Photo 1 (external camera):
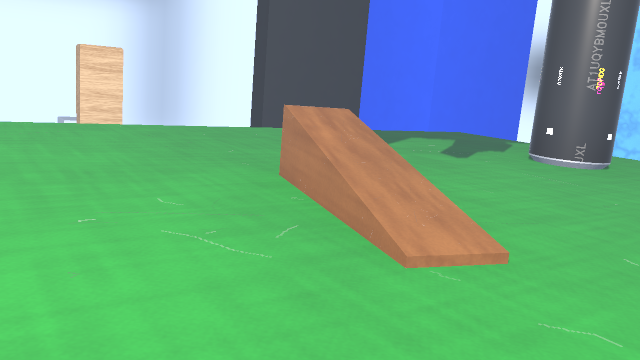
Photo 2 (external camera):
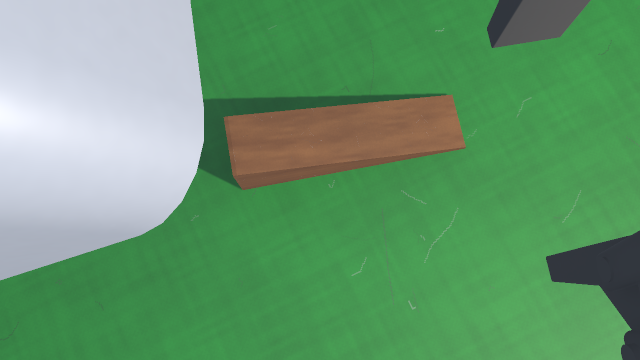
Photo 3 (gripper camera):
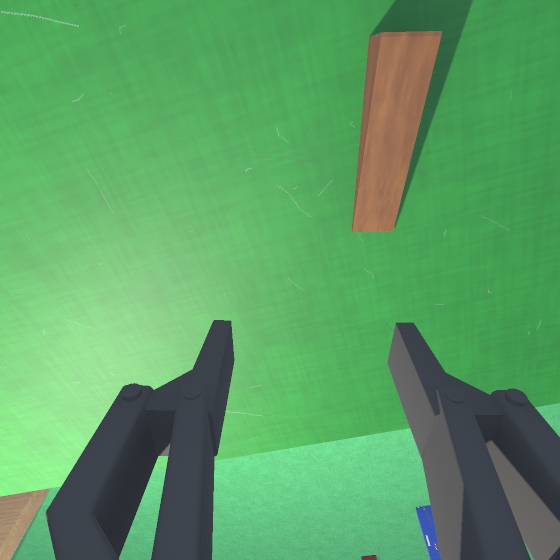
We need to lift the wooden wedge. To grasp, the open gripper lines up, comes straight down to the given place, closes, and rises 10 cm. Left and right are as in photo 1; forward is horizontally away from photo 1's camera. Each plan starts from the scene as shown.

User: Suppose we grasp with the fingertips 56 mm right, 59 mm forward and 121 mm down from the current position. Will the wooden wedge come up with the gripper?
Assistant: No

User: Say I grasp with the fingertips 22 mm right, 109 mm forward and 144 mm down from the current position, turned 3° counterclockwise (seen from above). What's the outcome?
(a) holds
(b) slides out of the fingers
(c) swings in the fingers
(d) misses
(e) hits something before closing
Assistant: a

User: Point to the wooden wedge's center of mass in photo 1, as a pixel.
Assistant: [348, 169]

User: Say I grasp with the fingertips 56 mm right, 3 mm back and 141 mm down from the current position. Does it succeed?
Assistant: No

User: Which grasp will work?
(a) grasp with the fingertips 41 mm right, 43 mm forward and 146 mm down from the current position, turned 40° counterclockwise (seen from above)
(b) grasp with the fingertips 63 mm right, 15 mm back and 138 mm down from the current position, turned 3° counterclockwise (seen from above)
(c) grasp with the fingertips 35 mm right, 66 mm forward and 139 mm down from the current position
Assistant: (c)

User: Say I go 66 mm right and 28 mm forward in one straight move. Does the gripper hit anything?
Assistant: No

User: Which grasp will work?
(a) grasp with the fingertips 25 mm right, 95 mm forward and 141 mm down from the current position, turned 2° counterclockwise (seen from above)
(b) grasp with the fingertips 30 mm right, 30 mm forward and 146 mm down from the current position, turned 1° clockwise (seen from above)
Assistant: (a)

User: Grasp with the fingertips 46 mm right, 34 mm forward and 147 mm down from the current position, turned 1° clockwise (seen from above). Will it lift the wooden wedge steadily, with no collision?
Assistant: Yes

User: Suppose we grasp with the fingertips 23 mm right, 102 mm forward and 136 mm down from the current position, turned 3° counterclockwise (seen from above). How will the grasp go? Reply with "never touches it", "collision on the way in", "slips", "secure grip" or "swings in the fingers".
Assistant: secure grip

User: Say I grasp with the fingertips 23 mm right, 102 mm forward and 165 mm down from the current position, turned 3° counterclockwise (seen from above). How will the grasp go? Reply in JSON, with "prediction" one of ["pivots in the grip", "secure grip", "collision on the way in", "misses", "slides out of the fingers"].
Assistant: {"prediction": "collision on the way in"}
